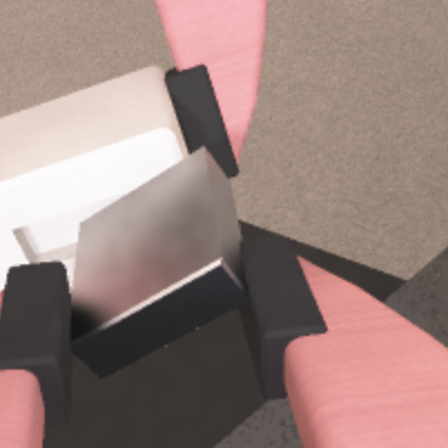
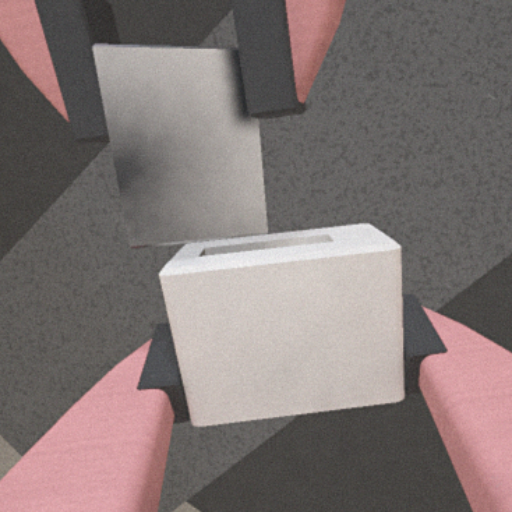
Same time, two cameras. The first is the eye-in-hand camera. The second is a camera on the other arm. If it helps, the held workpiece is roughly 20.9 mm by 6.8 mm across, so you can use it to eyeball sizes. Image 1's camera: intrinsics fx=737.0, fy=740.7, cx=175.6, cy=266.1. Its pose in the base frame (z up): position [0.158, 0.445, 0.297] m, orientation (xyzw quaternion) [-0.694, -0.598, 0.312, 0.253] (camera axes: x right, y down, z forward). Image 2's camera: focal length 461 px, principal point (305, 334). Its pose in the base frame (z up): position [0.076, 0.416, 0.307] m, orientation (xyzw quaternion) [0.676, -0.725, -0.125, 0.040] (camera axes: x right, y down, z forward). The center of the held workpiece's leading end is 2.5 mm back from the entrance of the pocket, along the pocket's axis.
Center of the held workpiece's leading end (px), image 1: (154, 201)
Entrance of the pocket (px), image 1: (91, 228)
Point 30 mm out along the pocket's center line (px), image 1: (84, 366)
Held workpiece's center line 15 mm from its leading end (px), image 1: (156, 265)
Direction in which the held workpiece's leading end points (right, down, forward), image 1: [-0.04, -0.59, 0.80]
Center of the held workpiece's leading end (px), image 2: (199, 239)
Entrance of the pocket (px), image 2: (266, 244)
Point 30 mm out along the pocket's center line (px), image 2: (239, 35)
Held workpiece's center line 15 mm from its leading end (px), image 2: (185, 137)
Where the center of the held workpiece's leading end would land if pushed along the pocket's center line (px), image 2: (202, 254)
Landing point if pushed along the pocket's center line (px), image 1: (153, 193)

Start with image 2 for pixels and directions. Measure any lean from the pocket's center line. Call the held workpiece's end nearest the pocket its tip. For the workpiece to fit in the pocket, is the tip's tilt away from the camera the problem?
No

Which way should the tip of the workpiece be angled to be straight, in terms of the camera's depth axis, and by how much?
Away from the camera, 2°

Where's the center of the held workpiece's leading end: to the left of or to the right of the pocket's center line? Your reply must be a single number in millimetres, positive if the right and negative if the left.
-10.6

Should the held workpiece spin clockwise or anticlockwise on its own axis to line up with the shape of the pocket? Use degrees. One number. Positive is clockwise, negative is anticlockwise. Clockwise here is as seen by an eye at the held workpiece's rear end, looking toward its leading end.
+16

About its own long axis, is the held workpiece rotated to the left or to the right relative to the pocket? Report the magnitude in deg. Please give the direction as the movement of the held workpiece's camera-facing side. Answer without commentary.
16° right

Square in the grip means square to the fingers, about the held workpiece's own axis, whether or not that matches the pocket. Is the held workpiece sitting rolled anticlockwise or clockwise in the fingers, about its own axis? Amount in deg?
30° anticlockwise

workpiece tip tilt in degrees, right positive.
-3

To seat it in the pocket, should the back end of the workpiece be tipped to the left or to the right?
left

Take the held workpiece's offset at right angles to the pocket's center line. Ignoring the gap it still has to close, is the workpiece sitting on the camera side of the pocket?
Yes
